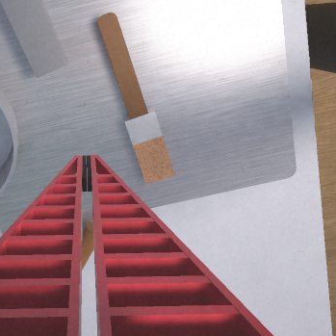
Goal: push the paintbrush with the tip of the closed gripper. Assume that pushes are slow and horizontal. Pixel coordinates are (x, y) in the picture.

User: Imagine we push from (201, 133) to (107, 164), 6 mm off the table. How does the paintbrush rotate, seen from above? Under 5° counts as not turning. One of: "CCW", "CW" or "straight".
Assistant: CW
